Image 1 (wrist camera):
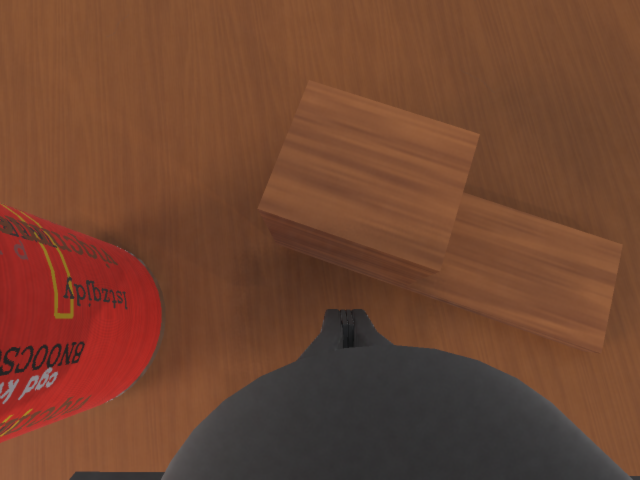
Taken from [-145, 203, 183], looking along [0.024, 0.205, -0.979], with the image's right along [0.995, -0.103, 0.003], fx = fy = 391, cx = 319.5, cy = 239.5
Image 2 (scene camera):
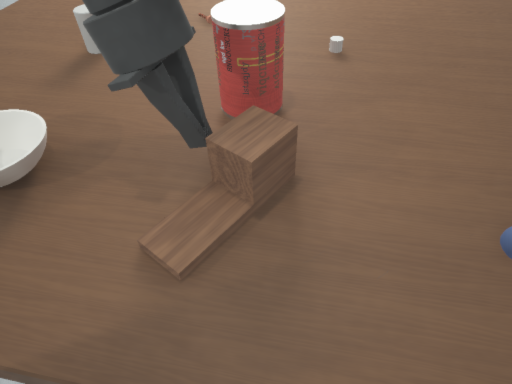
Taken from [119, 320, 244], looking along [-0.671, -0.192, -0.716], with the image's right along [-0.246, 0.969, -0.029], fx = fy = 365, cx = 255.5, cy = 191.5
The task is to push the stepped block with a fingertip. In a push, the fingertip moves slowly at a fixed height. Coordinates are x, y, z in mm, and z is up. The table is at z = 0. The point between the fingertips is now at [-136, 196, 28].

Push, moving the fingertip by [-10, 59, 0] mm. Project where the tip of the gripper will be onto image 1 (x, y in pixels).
[304, 193]

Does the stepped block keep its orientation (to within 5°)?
No
